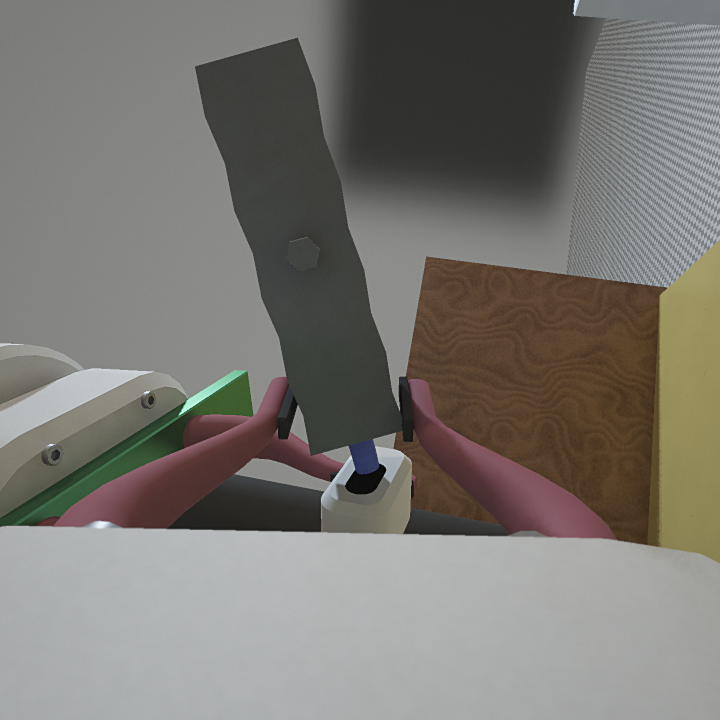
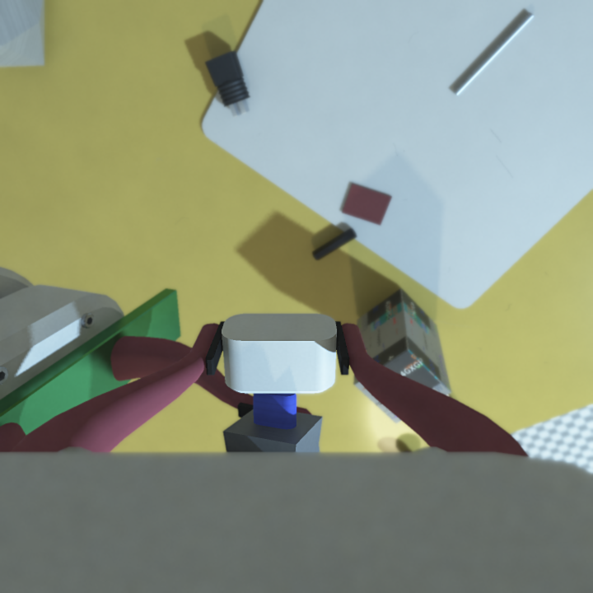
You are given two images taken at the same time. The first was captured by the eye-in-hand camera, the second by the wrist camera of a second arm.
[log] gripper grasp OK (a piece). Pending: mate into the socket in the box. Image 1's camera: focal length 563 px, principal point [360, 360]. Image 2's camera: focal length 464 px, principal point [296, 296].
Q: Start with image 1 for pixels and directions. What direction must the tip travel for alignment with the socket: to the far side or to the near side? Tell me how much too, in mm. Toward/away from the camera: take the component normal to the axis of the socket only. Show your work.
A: Image 1: tip at [366, 462], socket at [366, 477]
Image 2: tip at [274, 391], socket at [272, 380]
Let g be the gap along the axis, d the offset away from image 1's camera, and s the offset to the right in image 1
s ≈ 0.1 mm
In image 1 it looks 3.3 mm out along the axis: 0.86 g + 0.51 d = 3.3
In image 2 it looks 0.5 mm across the axis (right is positive): 0.93 d + 0.36 s = 0.5
Solving: g = 3.5 mm, d = 0.5 mm
=> near side, 0.5 mm
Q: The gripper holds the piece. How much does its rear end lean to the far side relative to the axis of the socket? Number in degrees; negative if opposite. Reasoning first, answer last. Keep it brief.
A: If it were straight, the piece would be seen about 61° from end-on
It's seen about 67° from end-on
Its rear end leans 67 - 61 = 6° to the far side, so its tip points to the near side
=> 6
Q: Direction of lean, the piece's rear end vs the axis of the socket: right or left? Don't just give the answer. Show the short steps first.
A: Tip at [366, 462]
50 mm back along its center line: [301, 234]
If it were straight, that would be at [368, 226]
The difference has a component of 68.6 px left
At about 5.2 px/mm, that's 68.6 / 5.2 = 13.2 mm
Its rear end leans asin(13.2 / 50) = 15° that way, so its tip points right
=> left
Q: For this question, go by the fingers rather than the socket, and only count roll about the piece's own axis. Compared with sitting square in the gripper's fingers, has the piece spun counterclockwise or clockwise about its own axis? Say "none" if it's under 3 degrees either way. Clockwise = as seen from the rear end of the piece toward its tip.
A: counterclockwise
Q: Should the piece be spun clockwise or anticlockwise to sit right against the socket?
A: clockwise
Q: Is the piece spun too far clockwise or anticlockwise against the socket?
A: anticlockwise
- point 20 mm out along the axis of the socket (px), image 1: [366, 392]
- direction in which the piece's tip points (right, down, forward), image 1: [0.26, 0.94, 0.23]
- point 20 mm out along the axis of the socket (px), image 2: [273, 440]
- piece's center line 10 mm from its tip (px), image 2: [274, 427]
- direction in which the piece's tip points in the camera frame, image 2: [0.00, -0.99, -0.12]
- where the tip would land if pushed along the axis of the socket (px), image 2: [274, 380]
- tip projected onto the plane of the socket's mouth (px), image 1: [366, 476]
